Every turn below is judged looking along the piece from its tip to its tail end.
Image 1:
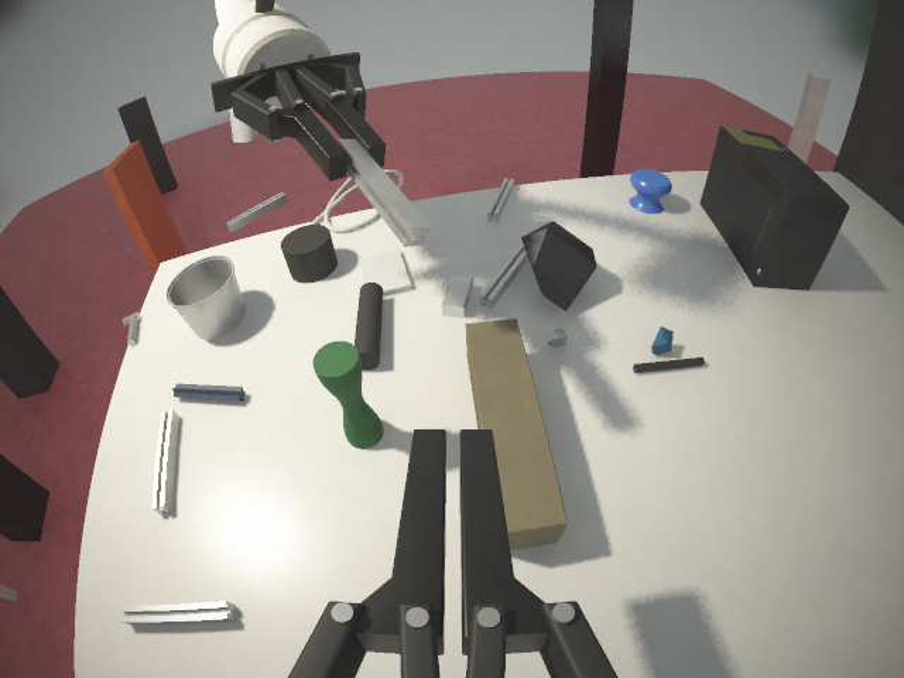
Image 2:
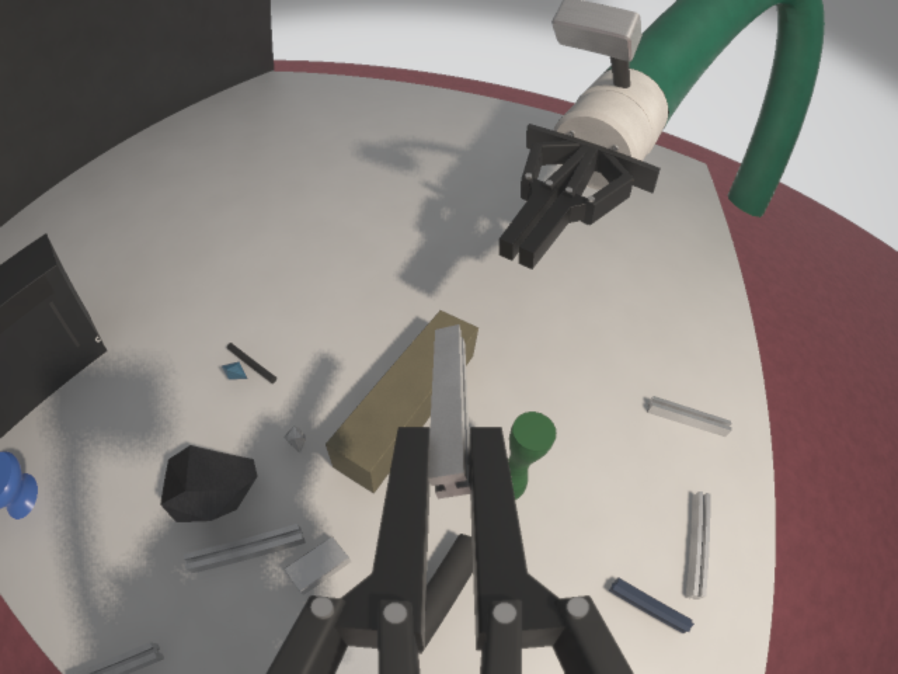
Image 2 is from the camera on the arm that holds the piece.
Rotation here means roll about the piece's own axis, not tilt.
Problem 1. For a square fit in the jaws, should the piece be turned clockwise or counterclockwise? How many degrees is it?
counterclockwise, 15°
